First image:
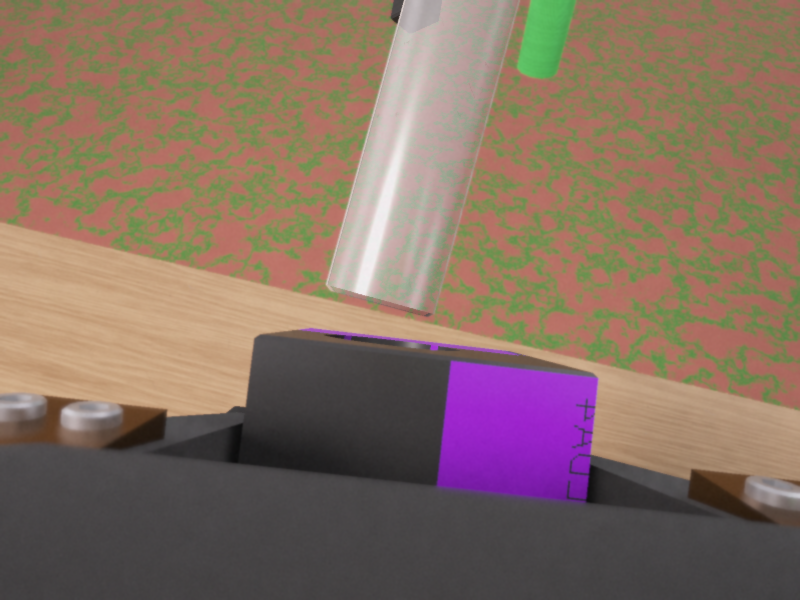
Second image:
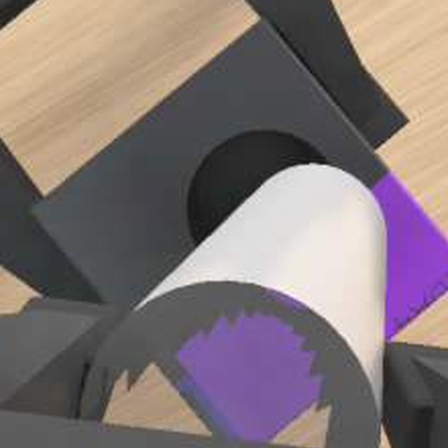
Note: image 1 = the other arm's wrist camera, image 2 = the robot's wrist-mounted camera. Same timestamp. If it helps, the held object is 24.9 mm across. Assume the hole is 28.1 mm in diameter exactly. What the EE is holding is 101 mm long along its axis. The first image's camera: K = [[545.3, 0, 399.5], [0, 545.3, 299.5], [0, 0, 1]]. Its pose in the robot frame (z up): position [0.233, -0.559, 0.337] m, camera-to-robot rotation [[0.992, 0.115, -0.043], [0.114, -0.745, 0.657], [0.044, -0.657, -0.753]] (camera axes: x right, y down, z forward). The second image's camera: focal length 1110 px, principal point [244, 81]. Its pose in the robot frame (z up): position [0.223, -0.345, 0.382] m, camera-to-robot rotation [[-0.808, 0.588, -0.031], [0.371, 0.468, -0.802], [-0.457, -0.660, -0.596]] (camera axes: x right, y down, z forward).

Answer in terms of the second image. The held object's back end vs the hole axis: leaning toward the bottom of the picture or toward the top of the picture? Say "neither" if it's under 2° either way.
down

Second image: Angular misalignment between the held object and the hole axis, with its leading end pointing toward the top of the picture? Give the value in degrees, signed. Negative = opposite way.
+4

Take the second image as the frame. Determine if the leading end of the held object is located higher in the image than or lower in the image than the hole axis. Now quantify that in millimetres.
4.3 mm lower

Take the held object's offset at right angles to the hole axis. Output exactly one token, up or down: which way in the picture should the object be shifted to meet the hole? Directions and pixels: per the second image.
up

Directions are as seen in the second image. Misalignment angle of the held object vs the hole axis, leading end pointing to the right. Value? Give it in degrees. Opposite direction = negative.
+8

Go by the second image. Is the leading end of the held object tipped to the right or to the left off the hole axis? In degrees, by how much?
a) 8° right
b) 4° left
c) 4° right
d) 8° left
a

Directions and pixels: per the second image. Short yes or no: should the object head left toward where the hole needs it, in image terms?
Yes

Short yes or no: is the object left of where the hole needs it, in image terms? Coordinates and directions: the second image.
No
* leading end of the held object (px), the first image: [379, 303]
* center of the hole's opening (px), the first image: [391, 342]
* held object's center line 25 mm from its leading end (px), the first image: [408, 195]
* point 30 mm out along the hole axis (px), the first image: [408, 198]
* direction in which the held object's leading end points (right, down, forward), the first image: [-0.26, 0.96, -0.01]
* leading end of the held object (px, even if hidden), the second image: [313, 236]
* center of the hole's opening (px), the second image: [264, 208]
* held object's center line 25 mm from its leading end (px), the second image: [302, 262]
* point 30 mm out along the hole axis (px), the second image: [268, 220]
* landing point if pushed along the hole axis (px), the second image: [311, 232]
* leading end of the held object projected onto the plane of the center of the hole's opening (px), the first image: [375, 338]
